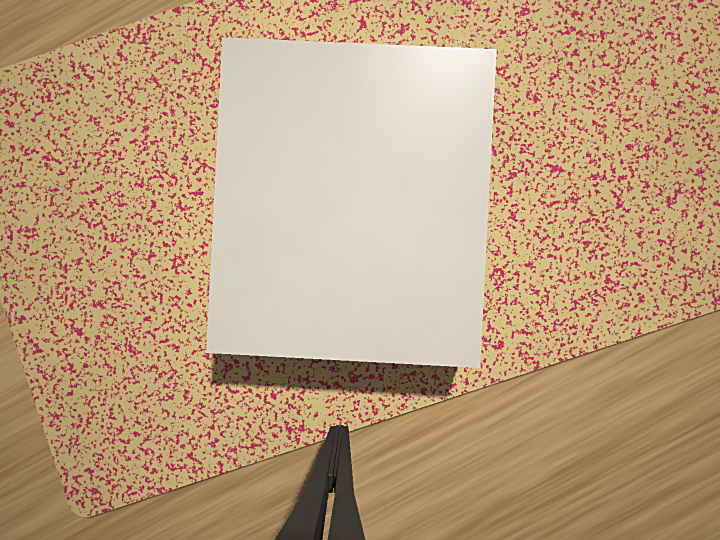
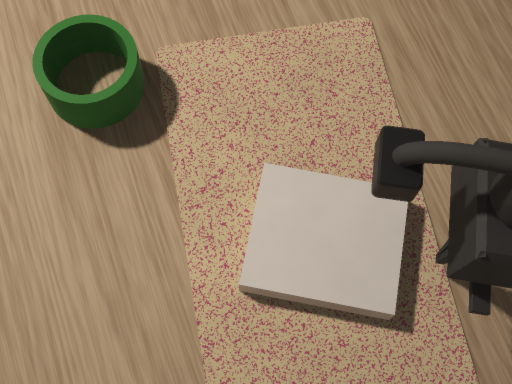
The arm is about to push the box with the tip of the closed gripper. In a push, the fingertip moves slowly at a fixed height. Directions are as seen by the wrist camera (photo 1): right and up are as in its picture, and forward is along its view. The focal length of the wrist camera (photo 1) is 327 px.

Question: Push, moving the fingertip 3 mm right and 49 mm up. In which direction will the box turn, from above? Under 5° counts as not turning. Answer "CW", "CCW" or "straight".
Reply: straight
